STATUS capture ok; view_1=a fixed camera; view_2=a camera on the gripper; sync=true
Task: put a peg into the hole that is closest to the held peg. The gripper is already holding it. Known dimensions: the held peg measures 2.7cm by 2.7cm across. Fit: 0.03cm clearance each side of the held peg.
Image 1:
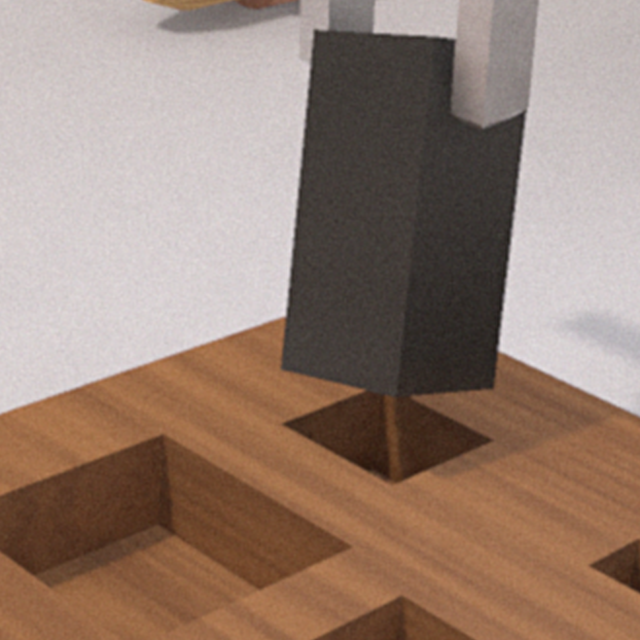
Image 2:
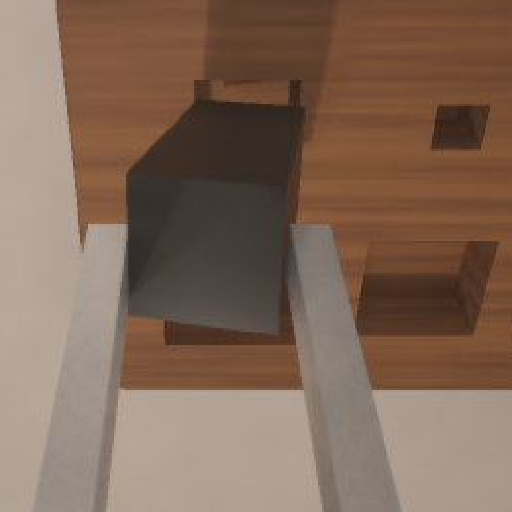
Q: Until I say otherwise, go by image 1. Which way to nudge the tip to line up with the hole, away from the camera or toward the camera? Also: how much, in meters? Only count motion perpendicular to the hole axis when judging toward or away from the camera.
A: Away, 0.0014 m
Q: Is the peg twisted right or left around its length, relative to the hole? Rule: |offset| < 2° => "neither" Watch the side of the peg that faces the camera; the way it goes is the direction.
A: neither
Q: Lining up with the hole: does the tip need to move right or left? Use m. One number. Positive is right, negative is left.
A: 0.0012
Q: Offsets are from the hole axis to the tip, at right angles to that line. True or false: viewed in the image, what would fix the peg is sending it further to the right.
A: True
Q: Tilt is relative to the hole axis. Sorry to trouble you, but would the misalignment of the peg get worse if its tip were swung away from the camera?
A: No
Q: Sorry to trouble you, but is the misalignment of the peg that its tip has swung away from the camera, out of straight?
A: No
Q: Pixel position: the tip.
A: (387, 379)
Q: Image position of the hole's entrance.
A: (387, 432)
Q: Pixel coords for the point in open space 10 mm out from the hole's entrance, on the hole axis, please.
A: (393, 383)
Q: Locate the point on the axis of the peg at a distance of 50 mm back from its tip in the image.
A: (417, 96)
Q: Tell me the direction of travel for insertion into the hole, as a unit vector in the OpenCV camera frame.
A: [-0.05, 0.89, 0.46]
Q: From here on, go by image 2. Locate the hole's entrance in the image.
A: (245, 127)
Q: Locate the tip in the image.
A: (248, 155)
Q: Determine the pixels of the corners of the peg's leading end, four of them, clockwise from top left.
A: (197, 99), (305, 106), (298, 209), (194, 199)
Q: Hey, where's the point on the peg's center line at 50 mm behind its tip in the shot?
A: (212, 232)
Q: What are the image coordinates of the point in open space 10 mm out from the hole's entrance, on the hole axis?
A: (248, 146)
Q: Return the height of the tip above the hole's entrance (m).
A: 0.0112 m
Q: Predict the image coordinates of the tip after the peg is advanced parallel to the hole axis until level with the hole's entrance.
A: (245, 133)
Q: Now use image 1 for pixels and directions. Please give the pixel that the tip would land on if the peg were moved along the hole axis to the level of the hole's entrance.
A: (380, 434)
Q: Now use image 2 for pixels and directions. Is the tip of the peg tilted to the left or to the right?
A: The tip is tilted to the right.
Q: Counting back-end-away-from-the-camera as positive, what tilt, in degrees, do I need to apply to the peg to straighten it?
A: 15.1 degrees
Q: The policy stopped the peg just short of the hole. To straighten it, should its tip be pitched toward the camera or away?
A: Its tip should be pitched toward the camera.
